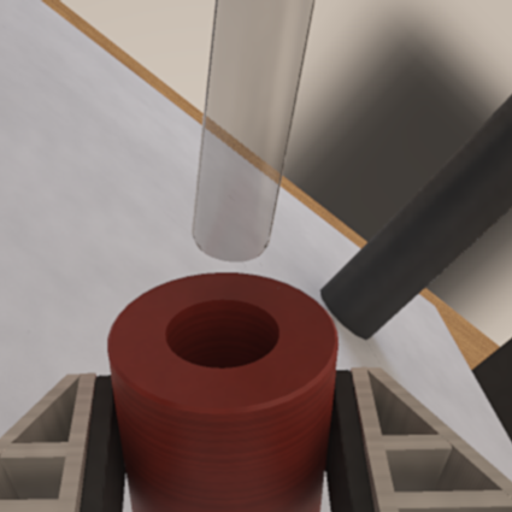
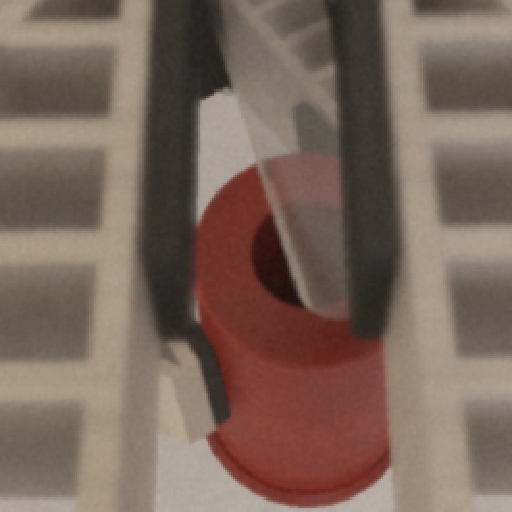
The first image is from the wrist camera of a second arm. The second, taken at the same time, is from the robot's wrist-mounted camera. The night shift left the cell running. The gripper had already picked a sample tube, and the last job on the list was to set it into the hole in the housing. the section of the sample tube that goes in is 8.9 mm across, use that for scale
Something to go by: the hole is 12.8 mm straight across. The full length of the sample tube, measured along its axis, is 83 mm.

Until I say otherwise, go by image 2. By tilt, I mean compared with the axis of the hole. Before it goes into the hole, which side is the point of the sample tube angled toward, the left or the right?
It's angled toward the right.

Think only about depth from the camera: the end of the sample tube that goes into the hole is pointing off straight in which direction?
Away from the camera

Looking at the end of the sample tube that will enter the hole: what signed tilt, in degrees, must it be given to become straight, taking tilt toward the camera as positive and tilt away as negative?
2.2°

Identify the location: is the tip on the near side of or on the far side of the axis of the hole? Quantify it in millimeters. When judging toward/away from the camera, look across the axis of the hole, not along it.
Near side, 6.5 mm
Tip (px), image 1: (229, 242)
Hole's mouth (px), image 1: (222, 331)
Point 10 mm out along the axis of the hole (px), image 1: (220, 253)
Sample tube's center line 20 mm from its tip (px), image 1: (256, 62)
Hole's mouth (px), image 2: (308, 252)
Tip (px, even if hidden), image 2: (340, 280)
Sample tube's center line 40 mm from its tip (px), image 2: (284, 63)
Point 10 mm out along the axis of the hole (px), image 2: (309, 207)
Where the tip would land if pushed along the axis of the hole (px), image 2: (337, 311)
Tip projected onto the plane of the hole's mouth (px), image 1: (230, 295)

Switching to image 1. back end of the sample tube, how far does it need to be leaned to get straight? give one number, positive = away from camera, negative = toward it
+2.9°

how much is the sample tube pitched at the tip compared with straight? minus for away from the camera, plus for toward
-2.9°

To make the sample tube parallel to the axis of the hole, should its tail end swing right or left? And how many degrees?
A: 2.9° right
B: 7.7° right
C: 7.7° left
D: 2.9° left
C

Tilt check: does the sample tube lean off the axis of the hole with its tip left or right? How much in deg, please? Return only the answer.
Left, 7.7°
